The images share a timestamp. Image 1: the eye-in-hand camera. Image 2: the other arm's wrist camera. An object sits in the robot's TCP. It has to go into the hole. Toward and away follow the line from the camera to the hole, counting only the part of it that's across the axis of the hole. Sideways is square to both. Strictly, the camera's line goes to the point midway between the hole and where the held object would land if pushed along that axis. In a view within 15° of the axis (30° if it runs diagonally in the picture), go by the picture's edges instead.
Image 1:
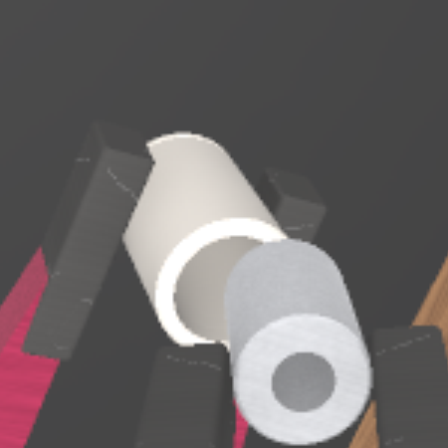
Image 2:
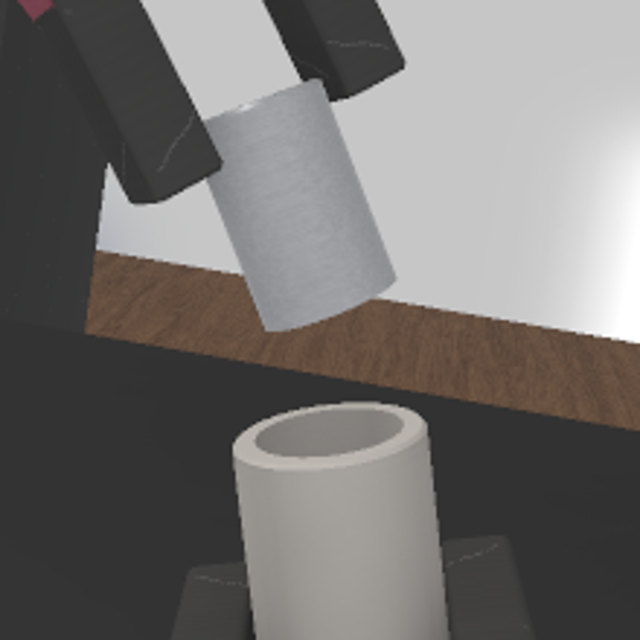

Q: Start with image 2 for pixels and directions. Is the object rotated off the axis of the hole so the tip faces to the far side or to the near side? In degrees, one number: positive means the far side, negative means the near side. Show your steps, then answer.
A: If it were straight, the object would be seen about 78° from end-on
It's seen about 80° from end-on
Its back end leans 80 - 78 = 2° to the far side, so its tip points to the near side
So: -2
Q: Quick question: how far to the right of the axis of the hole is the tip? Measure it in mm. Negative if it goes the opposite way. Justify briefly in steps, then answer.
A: Tip at (331, 303), hole at (329, 431)
Gap along the axis ≈ 11.4 mm
Pushed straight in, it lands at (343, 413)
Its miss has a component of 16.3 px right
Scale that way ≈ 10.11 px/mm
Offset = 16.3 / 10.11 = 1.6 mm
So: 1.6
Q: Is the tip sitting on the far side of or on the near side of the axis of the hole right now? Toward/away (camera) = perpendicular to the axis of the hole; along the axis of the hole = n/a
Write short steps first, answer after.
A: Image 2: tip at (331, 303), hole at (329, 431)
Image 1: tip at (284, 296), hole at (230, 289)
Let g be the gap along the axis, d the offset away from image 2's camera, and s the offset to the right in image 2
s ≈ 1.6 mm
In image 2 it looks 12.5 mm out along the axis: 0.95 g + 0.3 d = 12.5
In image 1 it looks 4.0 mm out along the axis: 0.54 g - 0.59 d + 0.6 s = 4.0
Solving: g = 11.5 mm, d = 5.3 mm
So: far side
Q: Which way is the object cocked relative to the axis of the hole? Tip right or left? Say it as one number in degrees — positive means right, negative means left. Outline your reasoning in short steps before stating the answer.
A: Tip at (331, 303)
20 mm back along its center line: (258, 116)
If it were straight, that would be at (308, 104)
The difference has a component of 51.2 px left
At about 10.15 px/mm, that's 51.2 / 10.15 = 5.0 mm
Its back end leans asin(5.0 / 20) = 14° that way, so its tip points right
So: 14
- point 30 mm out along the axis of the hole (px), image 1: (309, 426)
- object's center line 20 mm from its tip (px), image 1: (301, 375)
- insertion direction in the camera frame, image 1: [-0.33, -0.27, 0.90]
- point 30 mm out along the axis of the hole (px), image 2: (293, 124)
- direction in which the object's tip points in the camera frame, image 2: [0.36, 0.93, 0.08]
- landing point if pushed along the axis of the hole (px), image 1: (256, 252)
